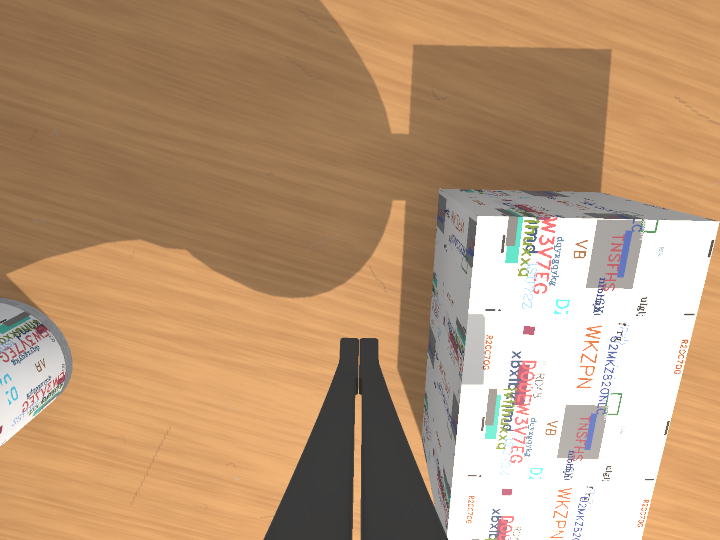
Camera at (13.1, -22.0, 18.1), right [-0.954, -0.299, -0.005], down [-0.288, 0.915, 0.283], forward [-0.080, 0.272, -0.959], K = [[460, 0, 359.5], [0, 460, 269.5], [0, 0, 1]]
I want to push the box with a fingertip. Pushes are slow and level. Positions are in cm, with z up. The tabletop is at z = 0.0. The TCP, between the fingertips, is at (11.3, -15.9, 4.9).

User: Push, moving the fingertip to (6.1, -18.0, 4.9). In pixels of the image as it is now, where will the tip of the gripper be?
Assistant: (539, 334)

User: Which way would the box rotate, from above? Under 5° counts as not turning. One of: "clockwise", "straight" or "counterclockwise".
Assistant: clockwise

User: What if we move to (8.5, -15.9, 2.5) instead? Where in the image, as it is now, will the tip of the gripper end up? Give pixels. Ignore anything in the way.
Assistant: (433, 338)
